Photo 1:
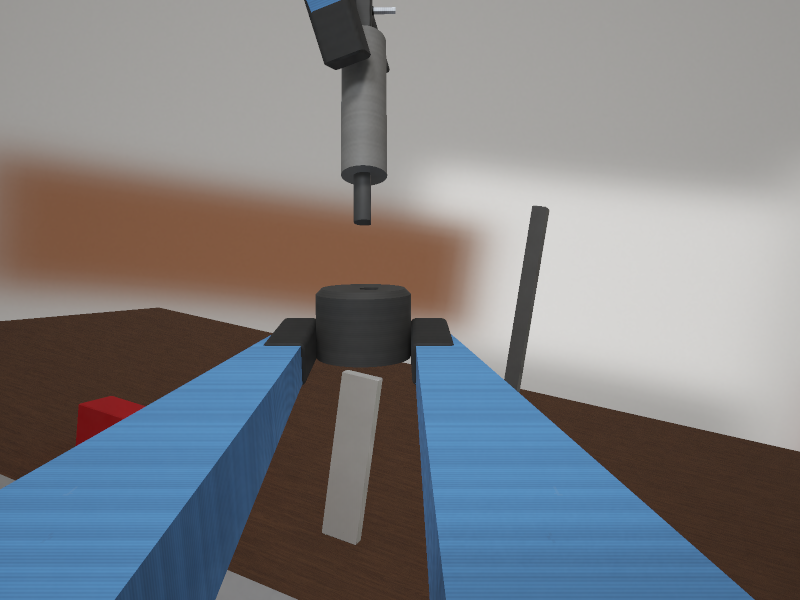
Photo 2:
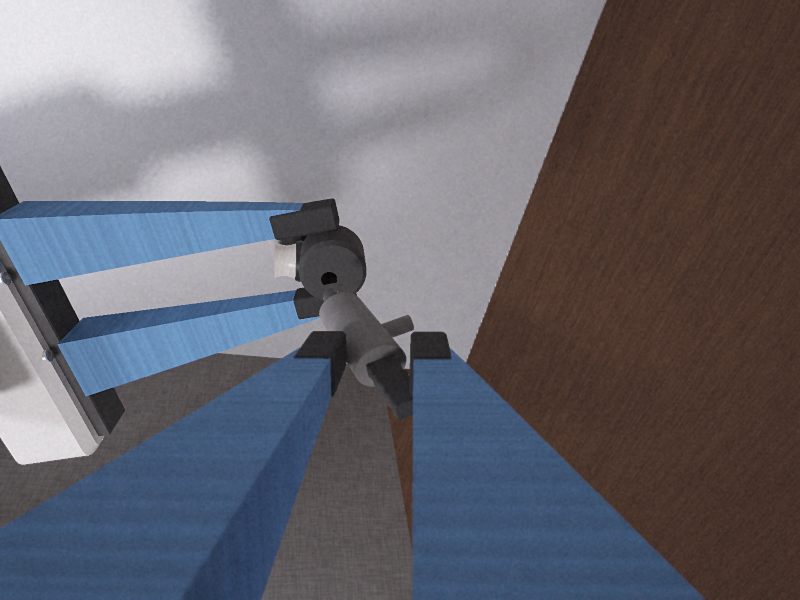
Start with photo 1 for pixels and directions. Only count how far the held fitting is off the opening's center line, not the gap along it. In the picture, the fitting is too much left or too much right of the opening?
Too much left
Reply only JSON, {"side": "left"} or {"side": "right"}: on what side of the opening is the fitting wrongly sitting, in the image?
{"side": "left"}
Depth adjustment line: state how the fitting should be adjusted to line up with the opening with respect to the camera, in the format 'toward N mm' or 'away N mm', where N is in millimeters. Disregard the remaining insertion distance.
toward 0.9 mm
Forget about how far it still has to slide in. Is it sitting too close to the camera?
No
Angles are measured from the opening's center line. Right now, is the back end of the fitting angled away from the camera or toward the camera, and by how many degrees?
Away from the camera, 16 degrees
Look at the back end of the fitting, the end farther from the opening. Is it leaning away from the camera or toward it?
Away
